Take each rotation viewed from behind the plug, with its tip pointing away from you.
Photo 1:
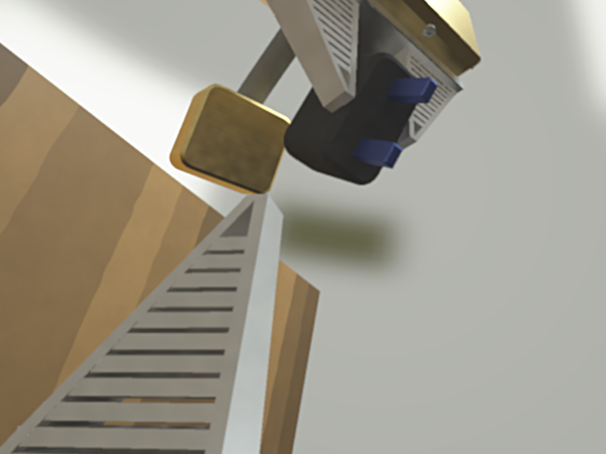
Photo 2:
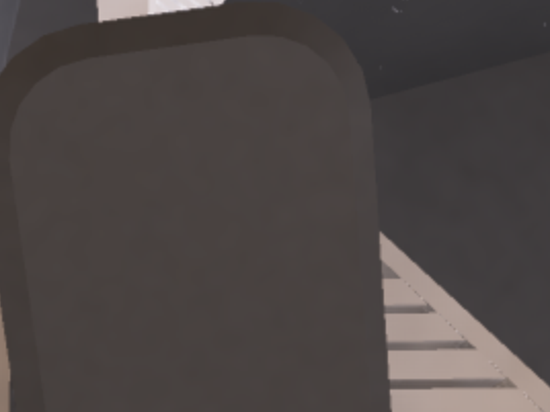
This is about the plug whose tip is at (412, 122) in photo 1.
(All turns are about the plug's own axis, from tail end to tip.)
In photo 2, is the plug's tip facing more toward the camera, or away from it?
away
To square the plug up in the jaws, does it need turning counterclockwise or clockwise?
clockwise
